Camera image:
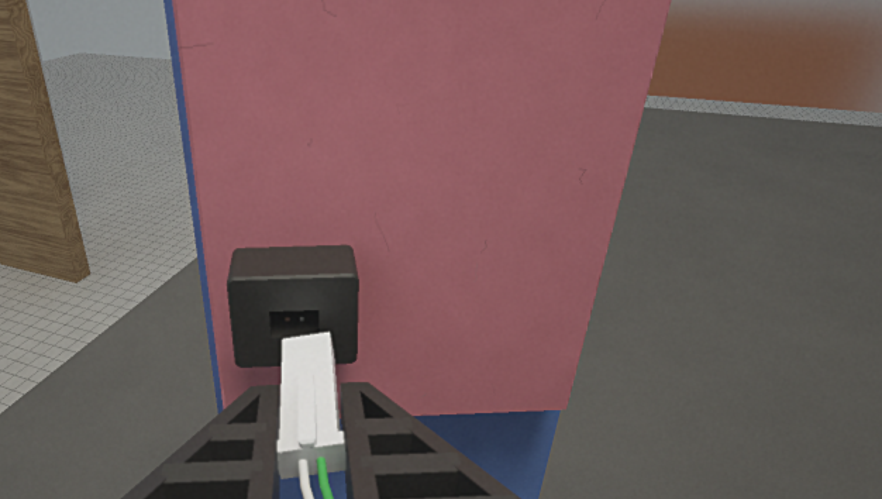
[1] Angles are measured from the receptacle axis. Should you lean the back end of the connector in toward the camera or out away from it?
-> toward

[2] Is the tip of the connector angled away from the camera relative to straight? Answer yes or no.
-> no

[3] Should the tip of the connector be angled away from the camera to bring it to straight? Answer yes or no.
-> yes

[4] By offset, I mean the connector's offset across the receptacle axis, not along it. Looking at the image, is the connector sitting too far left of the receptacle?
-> No

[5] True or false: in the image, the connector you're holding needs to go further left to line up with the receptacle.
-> True

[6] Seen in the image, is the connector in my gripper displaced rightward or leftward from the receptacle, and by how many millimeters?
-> Rightward, 2 mm

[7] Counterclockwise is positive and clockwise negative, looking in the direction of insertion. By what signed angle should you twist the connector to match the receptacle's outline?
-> -8°

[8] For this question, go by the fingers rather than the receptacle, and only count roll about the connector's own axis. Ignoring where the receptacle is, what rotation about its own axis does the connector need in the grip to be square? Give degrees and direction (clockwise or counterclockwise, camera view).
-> 8° clockwise

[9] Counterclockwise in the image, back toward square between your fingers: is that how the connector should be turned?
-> No

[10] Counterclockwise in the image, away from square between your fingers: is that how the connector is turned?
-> Yes

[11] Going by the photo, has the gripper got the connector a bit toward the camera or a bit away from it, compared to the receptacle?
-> A bit away from the camera, 3 mm.

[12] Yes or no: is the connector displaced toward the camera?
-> No
